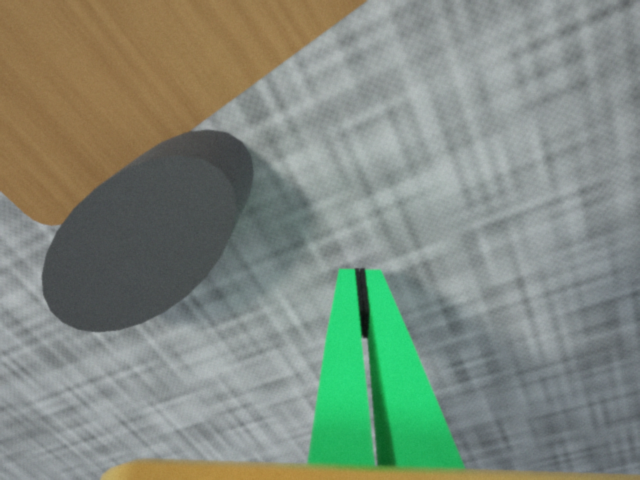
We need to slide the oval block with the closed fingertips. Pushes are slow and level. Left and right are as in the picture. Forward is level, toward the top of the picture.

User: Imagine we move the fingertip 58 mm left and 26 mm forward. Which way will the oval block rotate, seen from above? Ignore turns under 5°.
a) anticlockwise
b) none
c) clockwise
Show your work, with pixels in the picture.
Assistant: The push goes from (359, 280) to (181, 209).
In the picture, it goes mostly left.
The center of mass is at (151, 233).
The push's line passes above the center of mass.
Pushing left, above the center of mass, turns it counterclockwise.
Answer: a

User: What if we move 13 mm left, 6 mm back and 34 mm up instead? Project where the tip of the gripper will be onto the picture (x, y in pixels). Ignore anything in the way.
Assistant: (317, 365)

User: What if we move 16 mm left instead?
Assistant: (313, 279)
